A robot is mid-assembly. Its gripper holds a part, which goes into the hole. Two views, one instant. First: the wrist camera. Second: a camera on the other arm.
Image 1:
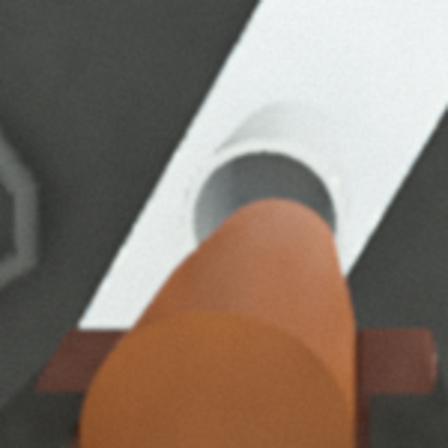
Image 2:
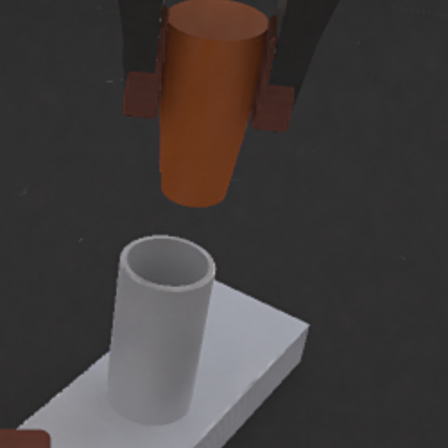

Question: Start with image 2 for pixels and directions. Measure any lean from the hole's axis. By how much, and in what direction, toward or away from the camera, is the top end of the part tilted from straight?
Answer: 3° toward the camera

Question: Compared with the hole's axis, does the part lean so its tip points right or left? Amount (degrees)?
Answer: 1° right

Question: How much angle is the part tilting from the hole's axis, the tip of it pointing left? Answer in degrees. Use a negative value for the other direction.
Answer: -1
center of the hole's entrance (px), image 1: (264, 221)
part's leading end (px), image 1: (275, 260)
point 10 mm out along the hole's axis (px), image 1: (256, 240)
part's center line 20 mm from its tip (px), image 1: (254, 327)
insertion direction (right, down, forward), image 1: [0.01, -0.13, 0.99]
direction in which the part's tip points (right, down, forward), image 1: [0.02, -0.19, 0.98]
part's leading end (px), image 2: (193, 188)
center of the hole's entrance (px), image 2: (167, 261)
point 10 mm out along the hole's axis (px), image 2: (172, 227)
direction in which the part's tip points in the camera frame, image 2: [-0.02, 0.80, 0.60]
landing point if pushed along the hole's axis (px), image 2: (182, 262)
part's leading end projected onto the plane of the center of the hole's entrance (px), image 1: (289, 219)

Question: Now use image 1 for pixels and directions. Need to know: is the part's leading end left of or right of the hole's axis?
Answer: right
